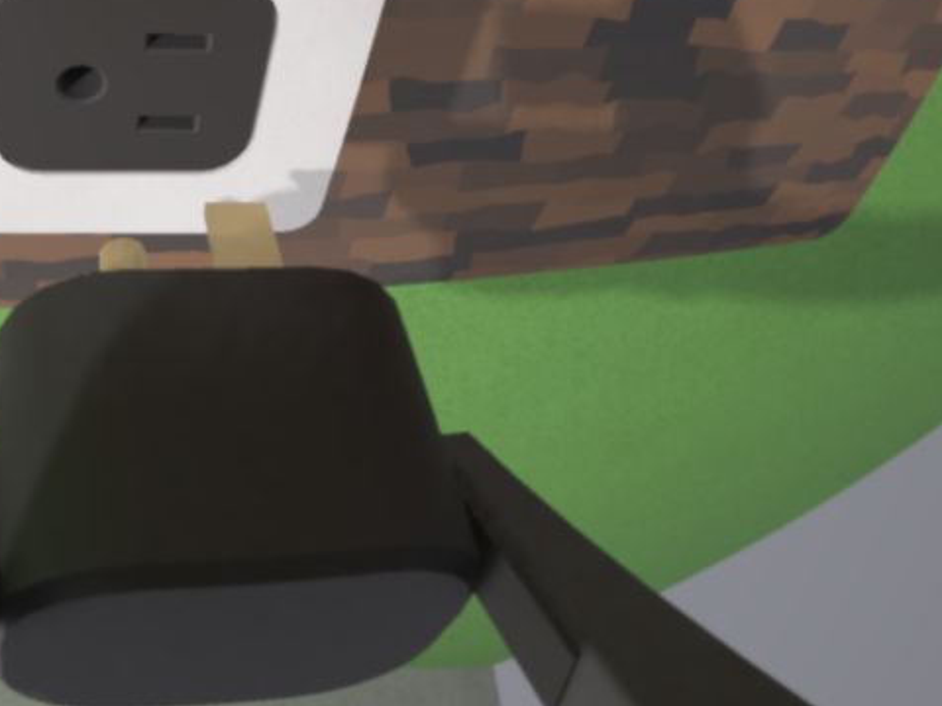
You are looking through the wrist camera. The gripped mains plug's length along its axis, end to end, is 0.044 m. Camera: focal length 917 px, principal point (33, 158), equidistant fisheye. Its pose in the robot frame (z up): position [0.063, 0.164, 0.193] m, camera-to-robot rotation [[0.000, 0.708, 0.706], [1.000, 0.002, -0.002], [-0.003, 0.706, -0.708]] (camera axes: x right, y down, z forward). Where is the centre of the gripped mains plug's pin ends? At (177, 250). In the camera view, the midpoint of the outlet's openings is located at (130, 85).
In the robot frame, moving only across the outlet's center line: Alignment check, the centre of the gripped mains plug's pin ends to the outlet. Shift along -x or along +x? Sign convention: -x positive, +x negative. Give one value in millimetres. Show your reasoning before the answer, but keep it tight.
Move right ≈ -2.9 mm, along [-0.18, 0.98, 0.00]
Move to the far side ≈ -4.5 mm, along [0.98, 0.18, 0.00]
x: -2.9 × -0.18 + -4.5 × 0.98 = -3.9 mm
=> +3.9
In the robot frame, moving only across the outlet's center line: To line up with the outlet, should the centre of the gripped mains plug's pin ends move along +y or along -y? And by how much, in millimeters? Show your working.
Move right ≈ -2.9 mm, along [-0.18, 0.98, 0.00]
Move to the far side ≈ -4.5 mm, along [0.98, 0.18, 0.00]
y: -2.9 × 0.98 + -4.5 × 0.18 = -3.7 mm
=> -y, 3.7 mm
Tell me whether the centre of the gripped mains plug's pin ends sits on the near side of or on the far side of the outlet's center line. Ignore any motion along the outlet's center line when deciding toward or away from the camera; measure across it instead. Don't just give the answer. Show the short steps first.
Leading end at (177, 250), outlet at (130, 85)
Gap along the axis ≈ 22.1 mm
Pushed straight in, it lands at (158, 109)
Its miss has a component of 27.8 px to the far side
Scale that way ≈ 6.22 px/mm
Offset = 27.8 / 6.22 = 4.5 mm
=> Far side
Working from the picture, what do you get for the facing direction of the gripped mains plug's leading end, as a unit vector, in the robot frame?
[0.11, 0.00, -0.99]
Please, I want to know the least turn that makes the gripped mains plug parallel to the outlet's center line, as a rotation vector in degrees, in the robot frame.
[0, 6, 0]
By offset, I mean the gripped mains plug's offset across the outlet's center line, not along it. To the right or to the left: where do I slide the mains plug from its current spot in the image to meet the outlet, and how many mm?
To the left, 2.9 mm
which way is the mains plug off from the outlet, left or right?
right
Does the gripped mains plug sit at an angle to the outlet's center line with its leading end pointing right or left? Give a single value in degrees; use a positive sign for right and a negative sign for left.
-1
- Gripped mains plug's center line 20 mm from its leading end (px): (201, 404)
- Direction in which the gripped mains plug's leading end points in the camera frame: [0.00, -0.63, 0.78]
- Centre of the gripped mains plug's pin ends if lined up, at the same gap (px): (146, 226)
